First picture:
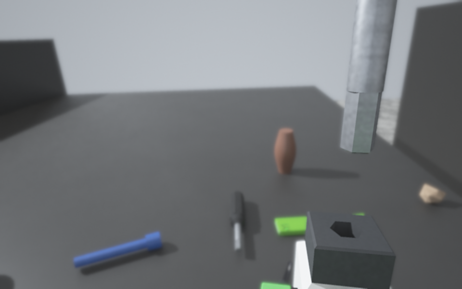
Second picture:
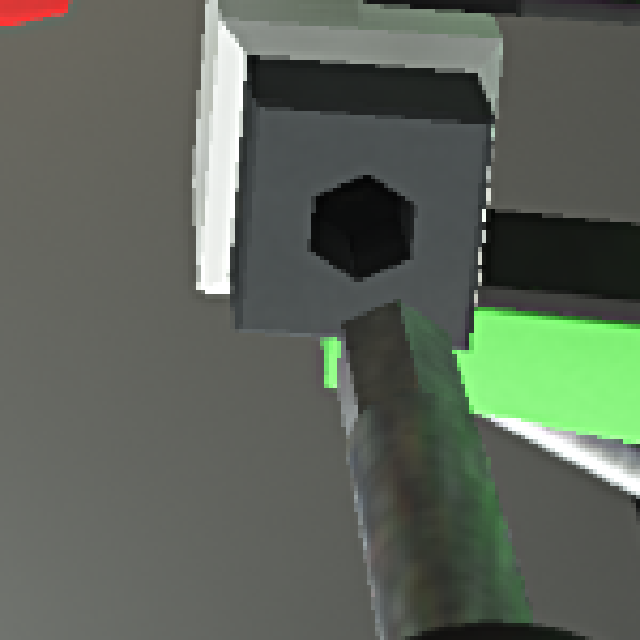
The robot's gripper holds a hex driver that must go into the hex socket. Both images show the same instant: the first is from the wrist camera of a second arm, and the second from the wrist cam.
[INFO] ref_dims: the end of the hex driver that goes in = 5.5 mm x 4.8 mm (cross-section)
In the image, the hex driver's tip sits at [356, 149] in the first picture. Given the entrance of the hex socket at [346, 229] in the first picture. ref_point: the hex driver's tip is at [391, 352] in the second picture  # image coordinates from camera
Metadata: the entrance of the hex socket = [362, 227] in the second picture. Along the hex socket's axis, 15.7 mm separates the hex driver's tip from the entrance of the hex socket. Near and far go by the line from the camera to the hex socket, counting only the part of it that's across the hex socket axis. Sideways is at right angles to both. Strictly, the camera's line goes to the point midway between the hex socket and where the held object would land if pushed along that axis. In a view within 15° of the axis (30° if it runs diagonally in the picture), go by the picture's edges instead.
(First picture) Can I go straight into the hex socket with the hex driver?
Yes. It's lined up and straight, so guide it straight in.
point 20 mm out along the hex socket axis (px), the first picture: [359, 125]
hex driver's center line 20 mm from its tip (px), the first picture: [373, 22]
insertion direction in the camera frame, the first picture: [0.01, 0.95, 0.30]
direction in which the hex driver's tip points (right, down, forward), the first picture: [0.01, 0.95, 0.30]
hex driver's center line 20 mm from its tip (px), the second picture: [442, 569]
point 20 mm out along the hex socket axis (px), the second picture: [401, 393]
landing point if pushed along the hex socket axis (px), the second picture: [362, 227]
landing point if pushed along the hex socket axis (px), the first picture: [346, 229]

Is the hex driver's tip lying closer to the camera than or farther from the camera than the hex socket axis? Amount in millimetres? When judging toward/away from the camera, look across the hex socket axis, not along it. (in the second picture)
0 mm
